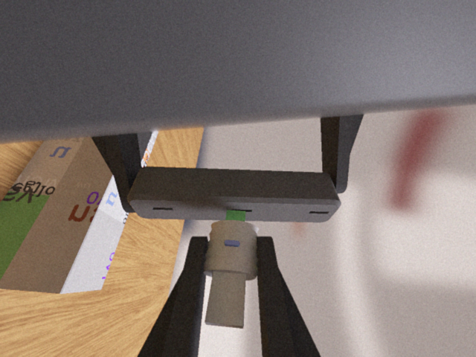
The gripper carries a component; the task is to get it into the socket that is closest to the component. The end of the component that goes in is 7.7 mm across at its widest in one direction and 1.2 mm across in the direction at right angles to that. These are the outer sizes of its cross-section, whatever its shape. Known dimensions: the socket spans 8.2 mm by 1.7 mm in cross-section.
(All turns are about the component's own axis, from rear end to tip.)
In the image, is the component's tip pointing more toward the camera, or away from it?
Away
